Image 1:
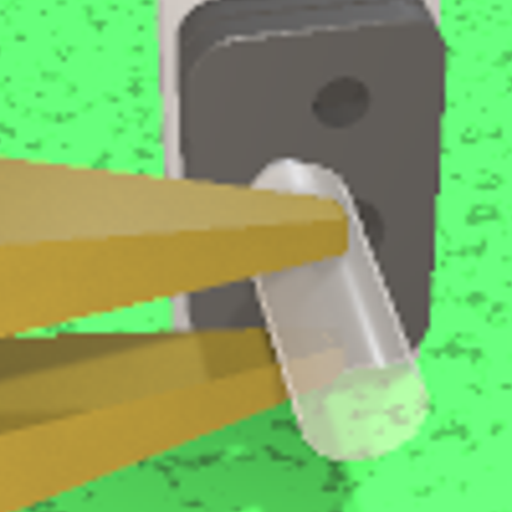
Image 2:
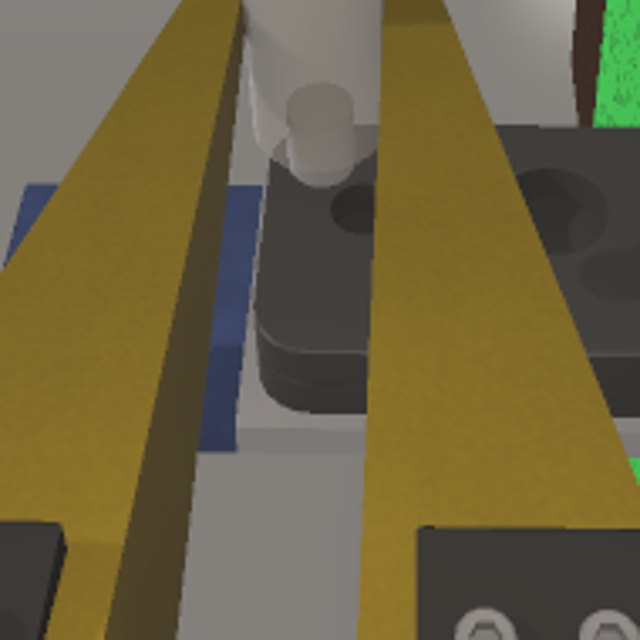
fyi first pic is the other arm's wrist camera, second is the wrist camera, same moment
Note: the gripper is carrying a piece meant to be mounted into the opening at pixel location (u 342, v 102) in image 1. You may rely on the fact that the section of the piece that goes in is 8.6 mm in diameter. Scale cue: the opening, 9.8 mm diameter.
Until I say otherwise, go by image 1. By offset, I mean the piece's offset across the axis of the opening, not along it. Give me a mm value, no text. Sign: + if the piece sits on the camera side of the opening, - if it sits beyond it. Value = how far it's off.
8.7
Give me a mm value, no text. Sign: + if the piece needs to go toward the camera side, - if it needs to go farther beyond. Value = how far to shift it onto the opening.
-8.7
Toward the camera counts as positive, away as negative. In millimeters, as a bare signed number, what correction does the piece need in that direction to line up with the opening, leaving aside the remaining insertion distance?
-8.7
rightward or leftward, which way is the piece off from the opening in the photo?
leftward
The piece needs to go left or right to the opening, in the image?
Right
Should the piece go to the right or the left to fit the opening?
It should go to the right.
